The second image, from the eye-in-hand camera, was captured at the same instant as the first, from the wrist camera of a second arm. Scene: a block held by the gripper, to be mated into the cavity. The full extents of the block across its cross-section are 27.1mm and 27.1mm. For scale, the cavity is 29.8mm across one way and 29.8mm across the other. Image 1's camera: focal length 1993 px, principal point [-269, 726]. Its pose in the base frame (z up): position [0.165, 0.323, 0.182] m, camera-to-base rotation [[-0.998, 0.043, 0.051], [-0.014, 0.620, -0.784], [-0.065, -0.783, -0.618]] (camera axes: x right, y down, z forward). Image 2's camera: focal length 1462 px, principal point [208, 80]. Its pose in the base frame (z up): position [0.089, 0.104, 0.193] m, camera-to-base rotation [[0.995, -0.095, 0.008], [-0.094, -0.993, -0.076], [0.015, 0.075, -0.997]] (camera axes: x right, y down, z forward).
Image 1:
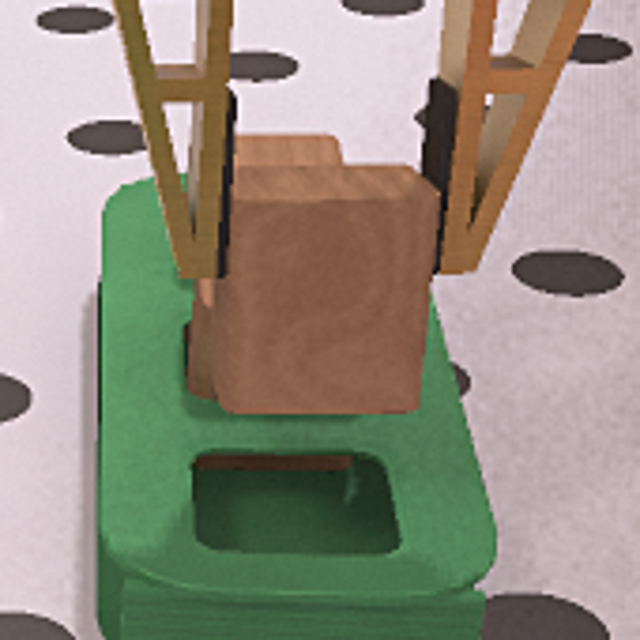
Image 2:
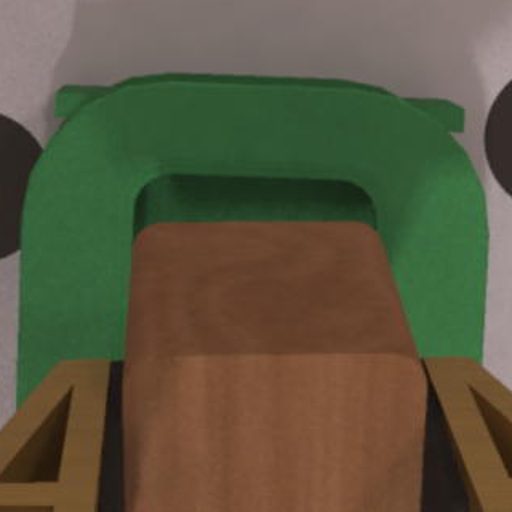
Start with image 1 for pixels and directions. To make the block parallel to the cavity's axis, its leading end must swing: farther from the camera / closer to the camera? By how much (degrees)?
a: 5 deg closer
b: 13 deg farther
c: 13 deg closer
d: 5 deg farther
b
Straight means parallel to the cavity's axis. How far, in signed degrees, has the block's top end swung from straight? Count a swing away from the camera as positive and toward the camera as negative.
+13°
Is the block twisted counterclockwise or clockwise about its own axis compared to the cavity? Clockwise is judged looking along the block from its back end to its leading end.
Counterclockwise
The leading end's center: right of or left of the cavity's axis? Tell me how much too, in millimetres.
0 mm
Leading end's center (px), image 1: [309, 388]
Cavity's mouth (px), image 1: [293, 494]
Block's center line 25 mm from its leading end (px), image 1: [323, 214]
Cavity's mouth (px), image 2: [251, 298]
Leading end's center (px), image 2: [256, 335]
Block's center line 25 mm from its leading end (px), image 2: [270, 460]
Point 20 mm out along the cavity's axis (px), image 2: [260, 339]
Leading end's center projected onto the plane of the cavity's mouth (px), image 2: [249, 298]
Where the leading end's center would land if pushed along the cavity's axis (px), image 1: [295, 494]
